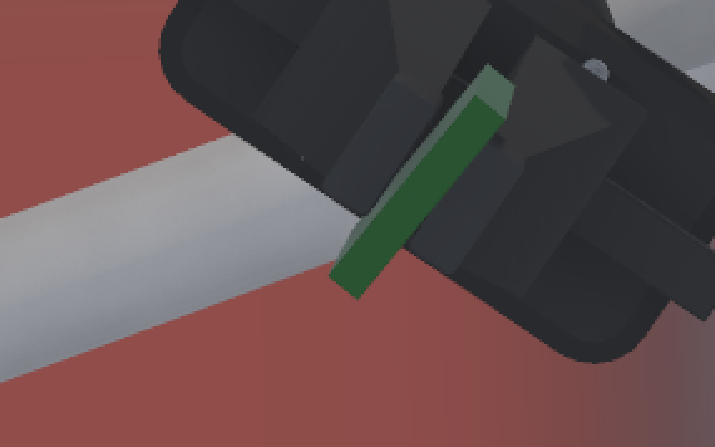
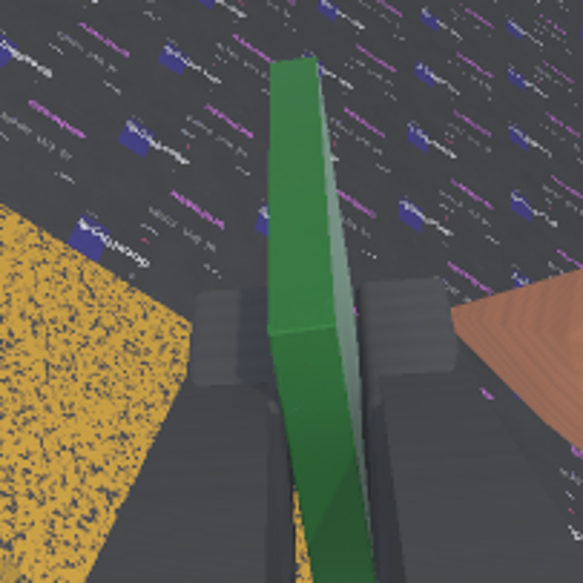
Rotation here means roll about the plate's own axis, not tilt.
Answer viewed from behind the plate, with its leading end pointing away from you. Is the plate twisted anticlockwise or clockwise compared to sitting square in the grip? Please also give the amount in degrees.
Anticlockwise, 5.1°

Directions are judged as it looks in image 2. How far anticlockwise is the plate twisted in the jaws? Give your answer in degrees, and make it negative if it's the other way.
+5.1

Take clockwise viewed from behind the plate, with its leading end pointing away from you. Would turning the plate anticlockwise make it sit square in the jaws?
No

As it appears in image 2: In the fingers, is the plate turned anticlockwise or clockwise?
Anticlockwise
